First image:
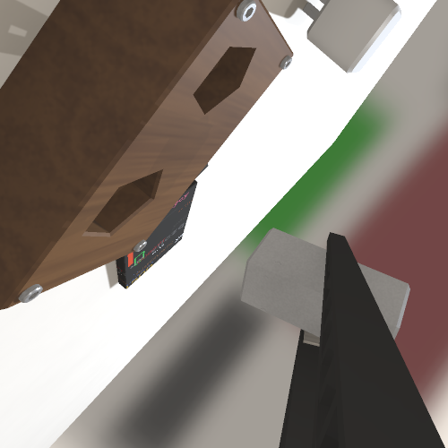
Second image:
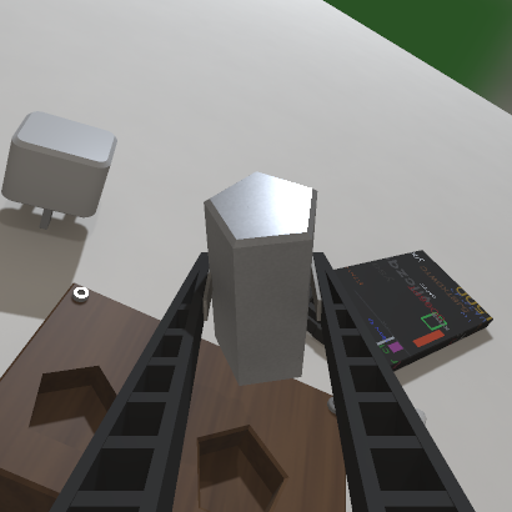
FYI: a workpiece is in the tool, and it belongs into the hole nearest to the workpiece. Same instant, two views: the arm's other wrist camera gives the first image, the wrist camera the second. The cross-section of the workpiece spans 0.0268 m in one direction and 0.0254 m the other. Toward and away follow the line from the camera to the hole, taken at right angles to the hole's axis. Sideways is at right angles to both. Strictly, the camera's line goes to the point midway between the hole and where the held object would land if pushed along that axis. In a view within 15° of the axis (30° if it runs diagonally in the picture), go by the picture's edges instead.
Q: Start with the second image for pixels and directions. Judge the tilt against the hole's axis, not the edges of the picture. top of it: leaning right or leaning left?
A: left
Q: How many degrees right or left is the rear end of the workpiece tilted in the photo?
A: 17° left.
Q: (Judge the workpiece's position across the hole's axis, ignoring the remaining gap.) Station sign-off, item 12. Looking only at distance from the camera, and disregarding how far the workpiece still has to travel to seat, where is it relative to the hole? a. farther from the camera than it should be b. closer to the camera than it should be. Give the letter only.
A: a
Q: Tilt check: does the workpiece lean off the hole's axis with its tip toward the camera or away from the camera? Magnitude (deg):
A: 16° away
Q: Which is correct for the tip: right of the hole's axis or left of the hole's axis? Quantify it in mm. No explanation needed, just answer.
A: 13.8 mm left
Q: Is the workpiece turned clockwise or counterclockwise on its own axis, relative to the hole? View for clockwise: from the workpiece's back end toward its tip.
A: counterclockwise
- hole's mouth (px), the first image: [127, 205]
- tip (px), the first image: [258, 262]
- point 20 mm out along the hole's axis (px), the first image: [171, 243]
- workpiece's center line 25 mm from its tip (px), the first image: [322, 291]
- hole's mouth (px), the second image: [239, 473]
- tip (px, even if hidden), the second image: [263, 346]
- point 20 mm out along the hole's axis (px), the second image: [264, 437]
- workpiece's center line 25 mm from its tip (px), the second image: [264, 285]
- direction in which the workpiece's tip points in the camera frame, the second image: [0.00, 0.83, 0.56]
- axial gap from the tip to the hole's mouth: 46.9 mm
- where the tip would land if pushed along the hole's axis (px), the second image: [208, 440]
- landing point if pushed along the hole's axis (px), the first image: [158, 177]
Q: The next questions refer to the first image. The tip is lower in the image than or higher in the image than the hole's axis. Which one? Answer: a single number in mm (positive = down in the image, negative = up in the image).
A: -13.9
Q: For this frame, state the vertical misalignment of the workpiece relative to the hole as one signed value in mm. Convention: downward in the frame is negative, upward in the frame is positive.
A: +13.9 mm
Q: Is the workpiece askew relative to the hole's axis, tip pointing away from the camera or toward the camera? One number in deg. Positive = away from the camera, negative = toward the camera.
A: 18
